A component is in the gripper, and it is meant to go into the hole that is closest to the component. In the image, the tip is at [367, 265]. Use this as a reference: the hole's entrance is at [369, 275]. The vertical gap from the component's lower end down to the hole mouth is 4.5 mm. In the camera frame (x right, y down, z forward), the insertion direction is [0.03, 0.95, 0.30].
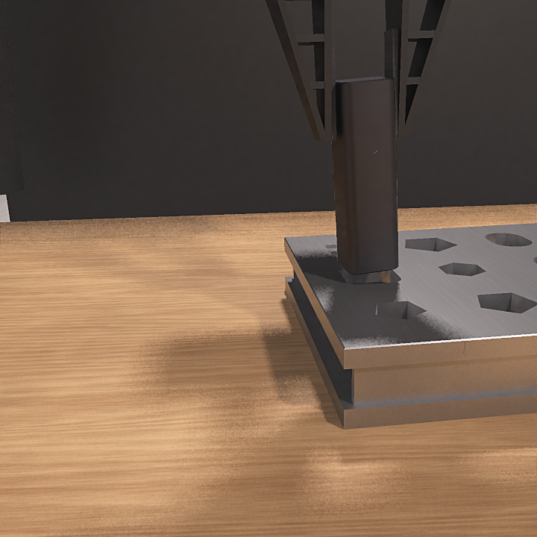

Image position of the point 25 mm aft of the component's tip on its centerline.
[365, 198]

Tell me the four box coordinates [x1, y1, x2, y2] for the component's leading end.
[337, 255, 400, 275]

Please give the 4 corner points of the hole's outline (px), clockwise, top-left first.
[336, 268], [388, 265], [404, 281], [348, 285]

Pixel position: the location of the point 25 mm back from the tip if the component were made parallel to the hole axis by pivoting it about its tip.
[368, 198]

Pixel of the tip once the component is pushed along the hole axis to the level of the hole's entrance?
[367, 276]

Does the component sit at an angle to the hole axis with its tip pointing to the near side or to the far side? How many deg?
1.5° to the far side

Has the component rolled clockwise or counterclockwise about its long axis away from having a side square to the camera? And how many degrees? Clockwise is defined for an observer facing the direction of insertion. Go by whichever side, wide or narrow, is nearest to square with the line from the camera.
18.5° counterclockwise

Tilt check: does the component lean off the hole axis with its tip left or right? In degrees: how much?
2.9° right

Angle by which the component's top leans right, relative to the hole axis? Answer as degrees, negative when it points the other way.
-2.9

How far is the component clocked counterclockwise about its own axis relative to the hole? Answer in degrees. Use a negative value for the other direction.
4.7
